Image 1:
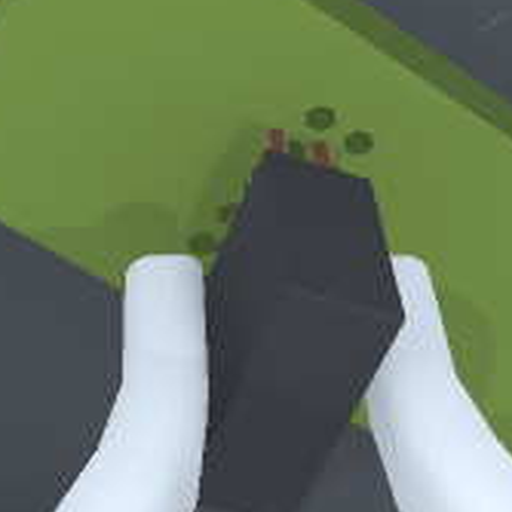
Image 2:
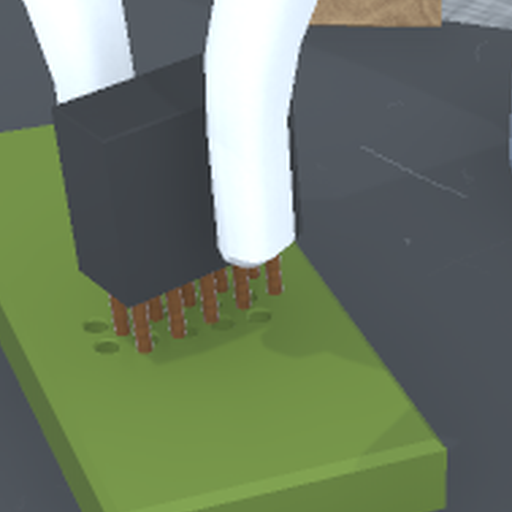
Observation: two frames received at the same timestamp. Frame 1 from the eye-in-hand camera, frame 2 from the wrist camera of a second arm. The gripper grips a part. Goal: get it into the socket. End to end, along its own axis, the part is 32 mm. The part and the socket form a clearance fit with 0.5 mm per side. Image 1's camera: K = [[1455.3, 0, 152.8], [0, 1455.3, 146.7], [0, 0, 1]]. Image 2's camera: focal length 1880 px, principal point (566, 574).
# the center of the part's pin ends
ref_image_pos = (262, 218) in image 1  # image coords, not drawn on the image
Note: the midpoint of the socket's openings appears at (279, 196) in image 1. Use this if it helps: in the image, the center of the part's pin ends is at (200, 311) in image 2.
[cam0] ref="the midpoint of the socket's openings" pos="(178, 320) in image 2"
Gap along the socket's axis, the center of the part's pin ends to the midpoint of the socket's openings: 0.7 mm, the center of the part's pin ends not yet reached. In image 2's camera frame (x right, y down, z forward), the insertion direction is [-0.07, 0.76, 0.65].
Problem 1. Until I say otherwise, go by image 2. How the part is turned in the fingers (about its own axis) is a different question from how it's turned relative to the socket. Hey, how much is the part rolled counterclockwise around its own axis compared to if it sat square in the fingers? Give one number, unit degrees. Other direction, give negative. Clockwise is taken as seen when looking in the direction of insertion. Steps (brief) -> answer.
Across its leading end, its midline runs from (127, 343) to (269, 280)
Square in the fingers, that would run from (148, 354) to (249, 271)
So it's rolled about 20° clockwise
=> -20

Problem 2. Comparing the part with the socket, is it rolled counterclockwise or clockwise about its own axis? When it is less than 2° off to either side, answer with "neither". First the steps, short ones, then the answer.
Across its leading end, its midline runs from (127, 343) to (269, 280)
Matched to the socket, that would run from (117, 331) to (280, 291)
So it's rolled about 16° counterclockwise
=> counterclockwise

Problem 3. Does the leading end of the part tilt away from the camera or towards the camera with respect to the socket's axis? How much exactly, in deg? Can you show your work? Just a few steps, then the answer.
If it were straight, the part would be seen about 57° from end-on
It's seen about 57° from end-on
Its tail end leans 57 - 57 = 0°
=> 0°

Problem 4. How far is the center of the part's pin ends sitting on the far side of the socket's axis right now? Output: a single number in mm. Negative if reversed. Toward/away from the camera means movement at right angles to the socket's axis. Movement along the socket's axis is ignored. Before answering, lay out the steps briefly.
Image 2: leading end at (200, 311), socket at (178, 320)
Image 1: leading end at (262, 218), socket at (279, 196)
Let g be the gap along the axis, d the offset away from image 2's camera, and s the offset to the right in image 2
s ≈ 2.8 mm
In image 2 it looks 1.0 mm out along the axis: 0.84 g + 0.54 d = 1.0
In image 1 it looks -2.0 mm across the axis (right is positive): 0.52 d - 0.85 s = -2.0
Solving: g = 0.7 mm, d = 0.7 mm
=> +0.7

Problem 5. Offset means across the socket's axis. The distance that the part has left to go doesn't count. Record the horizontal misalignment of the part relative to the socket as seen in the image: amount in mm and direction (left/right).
2.8 mm right

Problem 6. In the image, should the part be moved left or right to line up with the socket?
Left

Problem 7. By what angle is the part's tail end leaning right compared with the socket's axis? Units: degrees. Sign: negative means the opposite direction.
-3

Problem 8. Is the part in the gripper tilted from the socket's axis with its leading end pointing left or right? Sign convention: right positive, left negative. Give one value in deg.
+3
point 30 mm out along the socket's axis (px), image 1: (296, 388)
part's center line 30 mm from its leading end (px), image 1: (286, 402)
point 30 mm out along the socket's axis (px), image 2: (162, 108)
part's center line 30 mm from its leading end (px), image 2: (173, 101)
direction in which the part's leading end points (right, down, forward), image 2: [-0.02, 0.75, 0.67]
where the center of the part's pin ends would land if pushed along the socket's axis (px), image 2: (200, 316)
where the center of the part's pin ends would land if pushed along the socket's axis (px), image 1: (262, 214)

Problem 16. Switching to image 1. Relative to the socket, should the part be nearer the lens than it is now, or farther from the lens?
Nearer

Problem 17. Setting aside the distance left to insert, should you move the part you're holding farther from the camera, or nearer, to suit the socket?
Nearer

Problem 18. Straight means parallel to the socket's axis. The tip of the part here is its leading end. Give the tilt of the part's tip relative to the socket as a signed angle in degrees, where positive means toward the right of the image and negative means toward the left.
-2°

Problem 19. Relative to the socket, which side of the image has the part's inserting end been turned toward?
Left
